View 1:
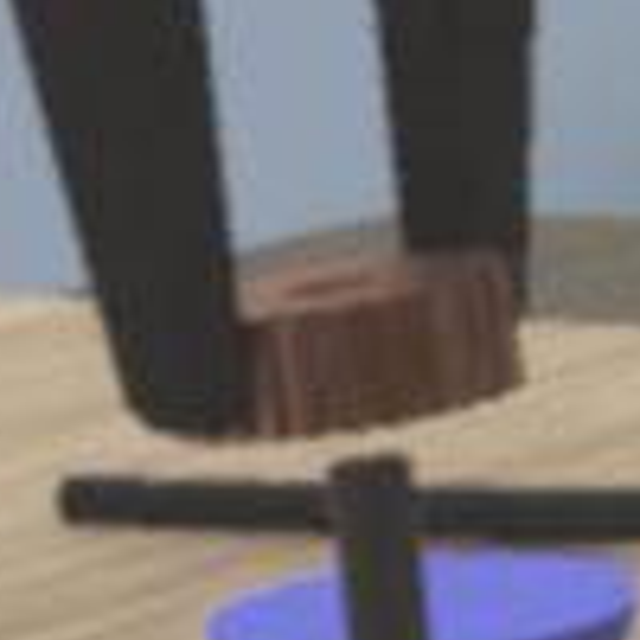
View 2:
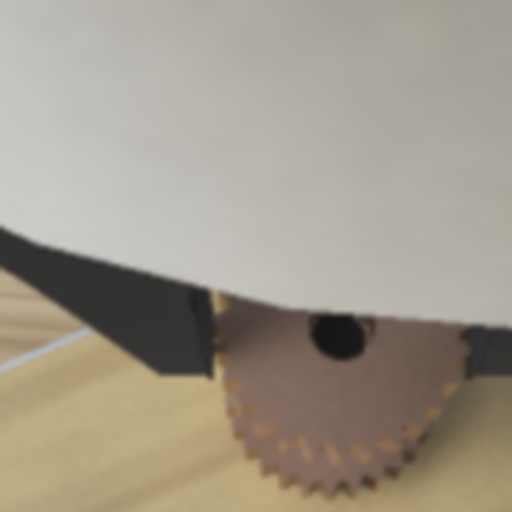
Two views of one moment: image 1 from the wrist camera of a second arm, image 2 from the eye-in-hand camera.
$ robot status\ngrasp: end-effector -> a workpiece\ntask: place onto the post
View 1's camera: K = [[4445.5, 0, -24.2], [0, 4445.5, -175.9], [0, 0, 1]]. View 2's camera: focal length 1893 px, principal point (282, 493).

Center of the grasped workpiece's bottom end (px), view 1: (348, 408)
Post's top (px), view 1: (368, 461)
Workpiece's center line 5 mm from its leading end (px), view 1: (334, 326)
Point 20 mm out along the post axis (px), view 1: (330, 130)
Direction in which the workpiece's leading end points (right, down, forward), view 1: [0.16, 0.99, 0.01]
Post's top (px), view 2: (337, 338)
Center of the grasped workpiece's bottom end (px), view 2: (338, 343)
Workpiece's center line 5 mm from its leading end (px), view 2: (341, 332)
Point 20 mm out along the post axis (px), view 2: (345, 280)
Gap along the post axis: 3.2 mm
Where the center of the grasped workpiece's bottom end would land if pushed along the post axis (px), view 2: (337, 351)
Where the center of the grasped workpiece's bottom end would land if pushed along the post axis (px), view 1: (354, 460)
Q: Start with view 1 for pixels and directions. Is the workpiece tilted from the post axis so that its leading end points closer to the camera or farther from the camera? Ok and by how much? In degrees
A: 1.4 degrees closer
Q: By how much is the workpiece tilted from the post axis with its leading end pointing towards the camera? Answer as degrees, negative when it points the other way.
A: +1.4
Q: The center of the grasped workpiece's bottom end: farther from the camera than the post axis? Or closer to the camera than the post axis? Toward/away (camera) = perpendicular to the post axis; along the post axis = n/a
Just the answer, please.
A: Farther
